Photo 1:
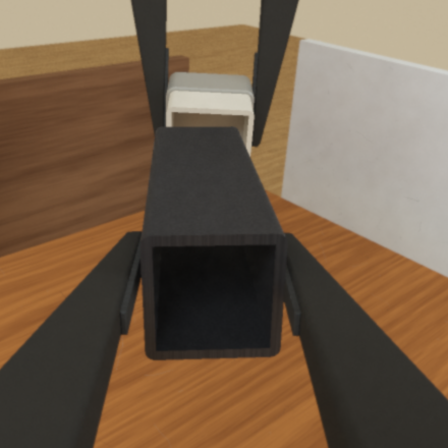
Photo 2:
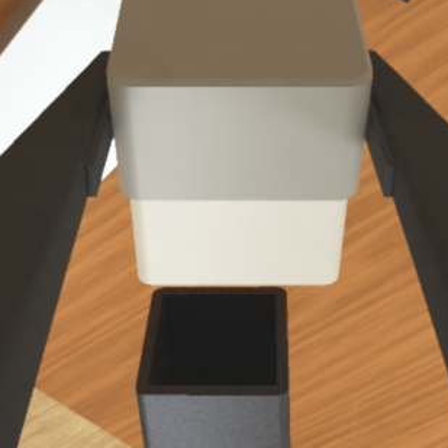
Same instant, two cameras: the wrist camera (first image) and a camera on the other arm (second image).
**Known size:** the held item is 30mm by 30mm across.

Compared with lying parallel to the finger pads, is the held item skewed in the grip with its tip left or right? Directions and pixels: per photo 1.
Left
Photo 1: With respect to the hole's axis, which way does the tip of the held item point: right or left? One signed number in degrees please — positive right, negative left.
-2.9
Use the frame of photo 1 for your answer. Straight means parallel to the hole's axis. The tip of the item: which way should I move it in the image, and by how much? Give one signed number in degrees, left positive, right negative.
-2.9°
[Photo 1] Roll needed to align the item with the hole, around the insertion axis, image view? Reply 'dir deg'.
cw 2.2
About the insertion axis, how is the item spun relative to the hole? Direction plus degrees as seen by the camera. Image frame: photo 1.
CCW 2.2°
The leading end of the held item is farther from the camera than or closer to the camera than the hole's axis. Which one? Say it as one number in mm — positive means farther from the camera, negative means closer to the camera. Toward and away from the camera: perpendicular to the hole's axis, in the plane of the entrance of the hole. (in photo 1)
-6
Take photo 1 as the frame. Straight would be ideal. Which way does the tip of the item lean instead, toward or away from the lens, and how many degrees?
Away from the lens, 8.4°
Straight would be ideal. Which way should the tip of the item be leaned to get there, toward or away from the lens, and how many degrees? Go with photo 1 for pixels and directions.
Toward the lens, 8.4°
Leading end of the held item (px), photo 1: x=197, y=167
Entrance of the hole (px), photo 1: x=208, y=149
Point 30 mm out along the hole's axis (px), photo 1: x=208, y=181
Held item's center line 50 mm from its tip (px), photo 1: x=203, y=217
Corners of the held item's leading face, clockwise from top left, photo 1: x=155, y=126, x=239, y=126, x=236, y=205, x=157, y=206
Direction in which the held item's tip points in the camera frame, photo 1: [-0.06, -0.40, 0.92]
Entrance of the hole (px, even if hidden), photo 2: x=237, y=211
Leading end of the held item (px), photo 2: x=215, y=336
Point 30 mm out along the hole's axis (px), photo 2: x=237, y=310
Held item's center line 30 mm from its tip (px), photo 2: x=223, y=434
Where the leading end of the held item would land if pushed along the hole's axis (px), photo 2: x=213, y=234
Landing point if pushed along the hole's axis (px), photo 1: x=198, y=135
